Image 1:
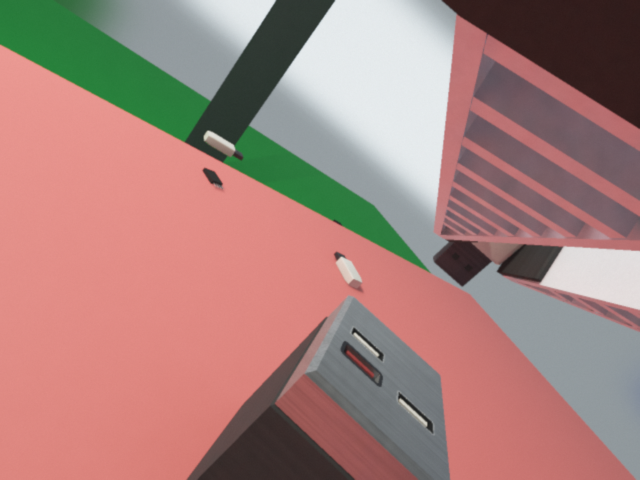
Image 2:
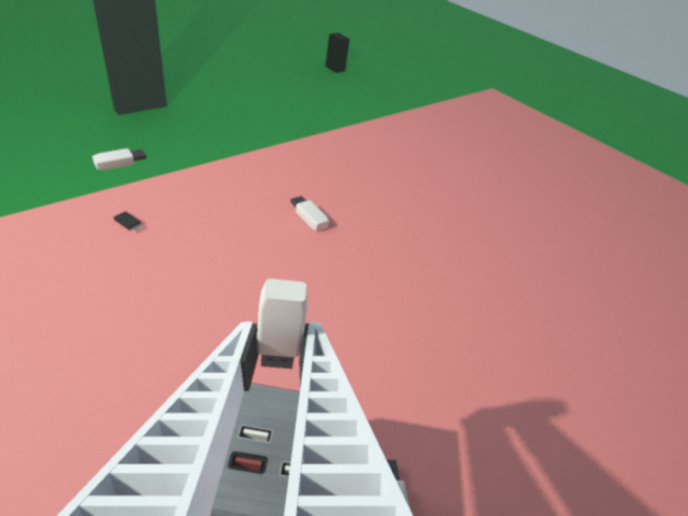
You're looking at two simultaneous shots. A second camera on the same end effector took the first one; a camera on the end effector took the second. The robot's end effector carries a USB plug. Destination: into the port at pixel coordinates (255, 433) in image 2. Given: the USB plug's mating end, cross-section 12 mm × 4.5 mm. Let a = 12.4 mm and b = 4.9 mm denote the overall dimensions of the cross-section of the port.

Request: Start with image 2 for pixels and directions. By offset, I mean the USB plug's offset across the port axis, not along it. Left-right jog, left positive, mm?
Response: 6.5 mm

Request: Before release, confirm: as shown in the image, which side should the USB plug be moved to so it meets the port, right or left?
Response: Left

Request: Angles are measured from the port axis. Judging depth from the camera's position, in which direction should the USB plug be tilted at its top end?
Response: Away from the camera's position

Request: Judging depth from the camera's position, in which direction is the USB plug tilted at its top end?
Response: Toward the camera's position

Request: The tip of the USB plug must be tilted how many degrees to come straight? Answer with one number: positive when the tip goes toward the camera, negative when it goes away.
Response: +3°

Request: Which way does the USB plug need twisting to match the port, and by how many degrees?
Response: Clockwise, 7°

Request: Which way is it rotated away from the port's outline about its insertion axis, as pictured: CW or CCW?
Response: CCW

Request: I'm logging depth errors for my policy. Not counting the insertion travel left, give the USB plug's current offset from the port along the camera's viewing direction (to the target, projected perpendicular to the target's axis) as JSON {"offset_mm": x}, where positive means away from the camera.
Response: {"offset_mm": 13.1}
